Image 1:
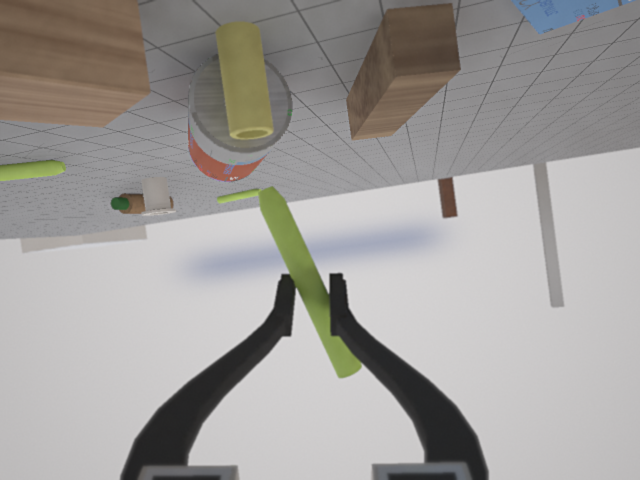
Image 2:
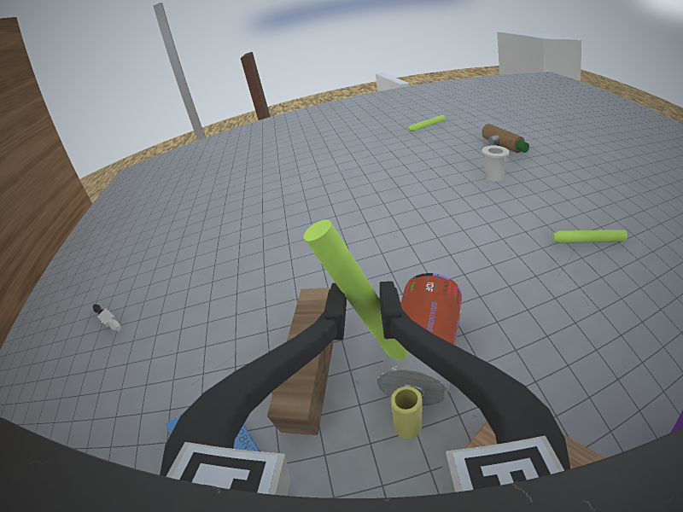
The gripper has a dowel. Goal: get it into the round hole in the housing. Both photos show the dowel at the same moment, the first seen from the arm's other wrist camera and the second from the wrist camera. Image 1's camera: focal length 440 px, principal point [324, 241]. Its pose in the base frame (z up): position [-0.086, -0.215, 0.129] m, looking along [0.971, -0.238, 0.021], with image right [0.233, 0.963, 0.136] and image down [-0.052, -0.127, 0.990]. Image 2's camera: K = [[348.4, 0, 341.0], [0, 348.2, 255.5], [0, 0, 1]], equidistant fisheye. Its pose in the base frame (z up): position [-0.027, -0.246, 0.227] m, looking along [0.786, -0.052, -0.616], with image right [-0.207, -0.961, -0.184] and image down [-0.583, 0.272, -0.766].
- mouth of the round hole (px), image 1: [252, 134]
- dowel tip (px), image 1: [265, 189]
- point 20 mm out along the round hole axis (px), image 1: [261, 201]
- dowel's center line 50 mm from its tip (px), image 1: [330, 329]
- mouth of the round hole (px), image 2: [406, 399]
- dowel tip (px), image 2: [401, 354]
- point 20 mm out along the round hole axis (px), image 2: [404, 374]
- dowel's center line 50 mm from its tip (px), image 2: [342, 267]
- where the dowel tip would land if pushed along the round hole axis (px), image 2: [403, 374]
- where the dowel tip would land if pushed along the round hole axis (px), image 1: [259, 142]
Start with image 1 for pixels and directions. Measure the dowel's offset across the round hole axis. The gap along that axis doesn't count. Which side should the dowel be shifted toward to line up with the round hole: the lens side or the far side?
the lens side
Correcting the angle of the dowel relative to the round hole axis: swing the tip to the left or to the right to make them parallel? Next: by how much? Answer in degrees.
right, 17°
